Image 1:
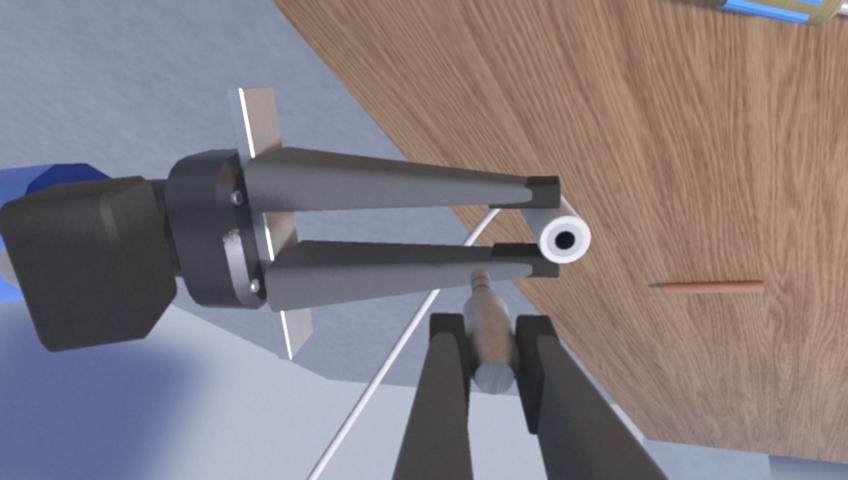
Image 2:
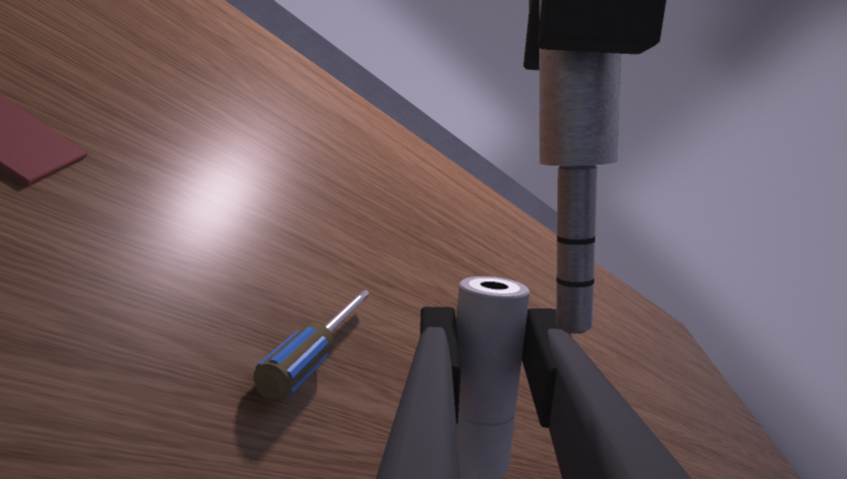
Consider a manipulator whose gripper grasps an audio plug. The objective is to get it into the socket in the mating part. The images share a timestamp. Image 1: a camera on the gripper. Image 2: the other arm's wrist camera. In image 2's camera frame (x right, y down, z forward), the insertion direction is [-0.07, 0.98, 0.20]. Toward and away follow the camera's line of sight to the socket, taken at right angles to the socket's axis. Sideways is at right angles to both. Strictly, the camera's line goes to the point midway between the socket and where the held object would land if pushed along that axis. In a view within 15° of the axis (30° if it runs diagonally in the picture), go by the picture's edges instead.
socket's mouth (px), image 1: [564, 240]
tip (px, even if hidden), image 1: [479, 276]
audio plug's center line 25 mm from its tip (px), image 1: [483, 305]
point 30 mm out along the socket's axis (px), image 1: [593, 282]
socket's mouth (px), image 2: [494, 285]
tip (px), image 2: [574, 328]
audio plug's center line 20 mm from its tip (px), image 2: [576, 220]
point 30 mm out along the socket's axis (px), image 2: [507, 157]
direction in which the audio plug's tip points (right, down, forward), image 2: [0.05, 0.97, 0.24]
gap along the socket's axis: 1 mm
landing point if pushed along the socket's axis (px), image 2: [573, 334]
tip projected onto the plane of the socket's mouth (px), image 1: [479, 274]

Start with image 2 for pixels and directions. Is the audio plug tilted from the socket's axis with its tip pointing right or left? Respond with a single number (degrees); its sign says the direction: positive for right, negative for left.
6

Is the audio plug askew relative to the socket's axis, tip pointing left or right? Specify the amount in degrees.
6 deg right

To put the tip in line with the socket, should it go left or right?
left

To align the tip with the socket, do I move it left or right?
left

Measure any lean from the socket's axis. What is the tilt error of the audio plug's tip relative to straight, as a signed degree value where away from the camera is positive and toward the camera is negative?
+4°

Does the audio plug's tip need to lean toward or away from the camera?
It needs to lean toward the camera.

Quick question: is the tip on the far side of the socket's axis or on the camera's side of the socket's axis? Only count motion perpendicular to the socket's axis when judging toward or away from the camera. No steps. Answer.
camera's side
